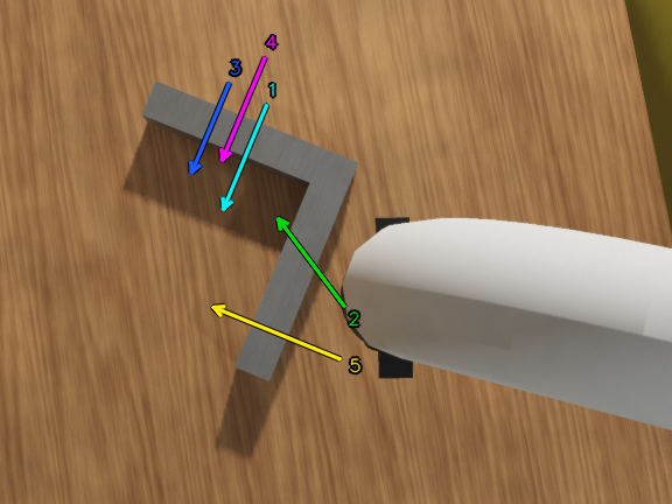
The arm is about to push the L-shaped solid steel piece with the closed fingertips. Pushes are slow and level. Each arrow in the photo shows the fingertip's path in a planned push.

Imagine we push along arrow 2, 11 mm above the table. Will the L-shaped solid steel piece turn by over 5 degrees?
No

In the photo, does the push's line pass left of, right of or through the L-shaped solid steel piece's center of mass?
Through it

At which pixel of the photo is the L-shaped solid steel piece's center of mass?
[269, 208]

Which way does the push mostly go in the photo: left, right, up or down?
up

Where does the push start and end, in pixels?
From [344, 306] to [278, 218]
